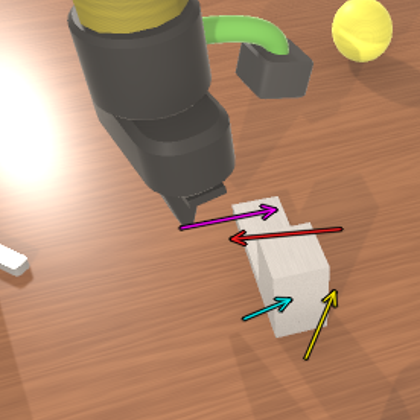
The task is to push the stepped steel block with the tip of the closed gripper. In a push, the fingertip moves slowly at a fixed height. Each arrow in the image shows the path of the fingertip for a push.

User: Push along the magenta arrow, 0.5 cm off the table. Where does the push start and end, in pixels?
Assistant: From [181, 228] to [274, 209]

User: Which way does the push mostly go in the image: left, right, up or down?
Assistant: right

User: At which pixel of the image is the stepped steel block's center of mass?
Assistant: [286, 270]

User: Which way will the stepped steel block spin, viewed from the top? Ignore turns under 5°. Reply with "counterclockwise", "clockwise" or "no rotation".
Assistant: clockwise
